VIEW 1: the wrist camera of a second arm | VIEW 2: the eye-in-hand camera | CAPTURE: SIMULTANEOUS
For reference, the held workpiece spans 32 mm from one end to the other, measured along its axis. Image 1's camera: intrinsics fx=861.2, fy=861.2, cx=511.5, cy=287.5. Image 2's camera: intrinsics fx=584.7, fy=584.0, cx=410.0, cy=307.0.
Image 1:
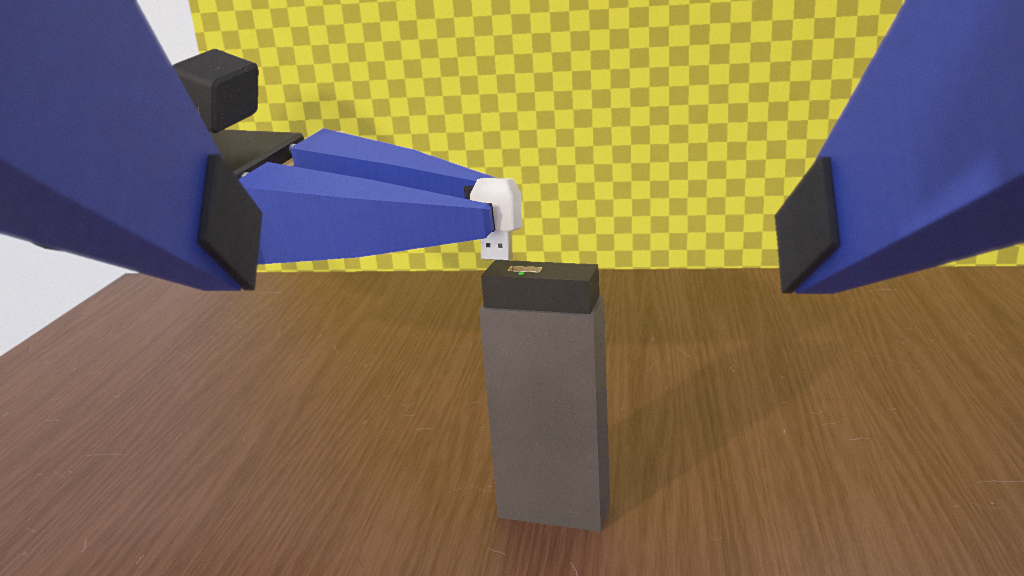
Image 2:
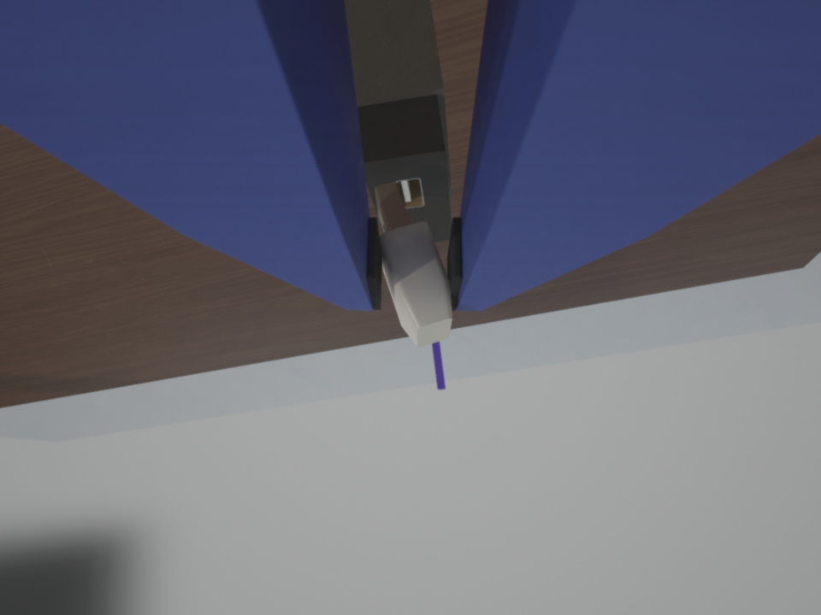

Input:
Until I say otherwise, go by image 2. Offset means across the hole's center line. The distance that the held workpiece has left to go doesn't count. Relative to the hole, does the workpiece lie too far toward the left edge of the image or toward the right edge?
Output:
It lies too far toward the left edge.
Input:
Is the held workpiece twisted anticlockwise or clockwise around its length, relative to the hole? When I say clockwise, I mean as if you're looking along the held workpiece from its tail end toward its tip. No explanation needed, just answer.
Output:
clockwise
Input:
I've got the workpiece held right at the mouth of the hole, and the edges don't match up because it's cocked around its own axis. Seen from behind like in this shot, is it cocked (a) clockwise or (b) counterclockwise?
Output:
a
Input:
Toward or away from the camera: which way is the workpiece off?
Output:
Toward the camera
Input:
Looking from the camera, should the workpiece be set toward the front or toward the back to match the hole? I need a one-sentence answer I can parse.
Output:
It should be set toward the back.
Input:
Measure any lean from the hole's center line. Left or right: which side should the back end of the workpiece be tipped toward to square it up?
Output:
Left
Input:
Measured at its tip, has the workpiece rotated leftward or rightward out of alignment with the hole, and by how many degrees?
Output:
Leftward, 12°
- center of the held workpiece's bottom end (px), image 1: x=496, y=259
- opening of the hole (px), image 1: x=525, y=269
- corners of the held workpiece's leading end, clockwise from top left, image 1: x=480, y=259, x=485, y=257, x=513, y=258, x=508, y=260
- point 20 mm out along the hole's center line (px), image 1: x=521, y=221
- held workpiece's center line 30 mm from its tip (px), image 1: x=495, y=182
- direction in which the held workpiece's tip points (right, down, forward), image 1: [0.02, 0.98, 0.19]
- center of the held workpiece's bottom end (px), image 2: x=386, y=198
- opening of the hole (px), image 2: x=410, y=194
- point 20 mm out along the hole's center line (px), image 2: x=420, y=274
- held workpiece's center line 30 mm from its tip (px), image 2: x=431, y=326
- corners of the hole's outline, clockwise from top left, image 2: x=395, y=181, x=418, y=178, x=423, y=205, x=402, y=208
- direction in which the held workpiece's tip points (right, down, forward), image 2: [-0.31, -0.89, 0.33]
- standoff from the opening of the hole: 6 mm
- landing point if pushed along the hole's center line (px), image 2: x=383, y=174
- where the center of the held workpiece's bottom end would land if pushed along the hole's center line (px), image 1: x=498, y=272
